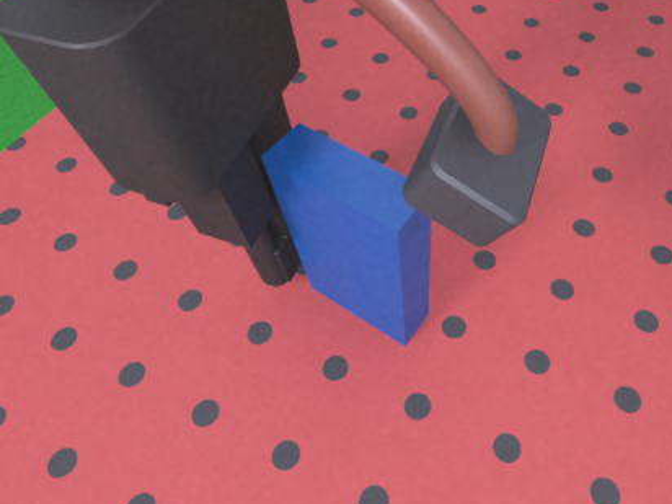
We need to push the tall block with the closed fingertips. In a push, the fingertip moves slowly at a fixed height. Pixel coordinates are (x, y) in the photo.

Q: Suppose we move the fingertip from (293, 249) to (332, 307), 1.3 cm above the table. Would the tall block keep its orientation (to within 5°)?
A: No.
